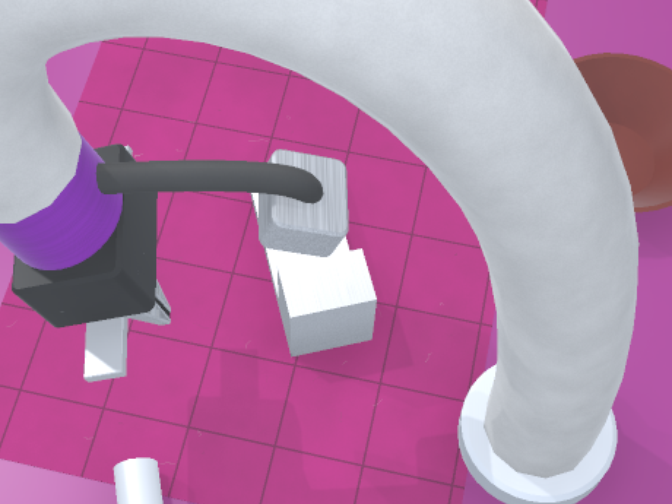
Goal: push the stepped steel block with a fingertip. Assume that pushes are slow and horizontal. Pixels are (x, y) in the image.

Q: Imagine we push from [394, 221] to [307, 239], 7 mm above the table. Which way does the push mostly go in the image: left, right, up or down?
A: left

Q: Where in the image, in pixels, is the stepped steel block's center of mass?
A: [317, 279]

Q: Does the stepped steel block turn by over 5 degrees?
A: Yes.
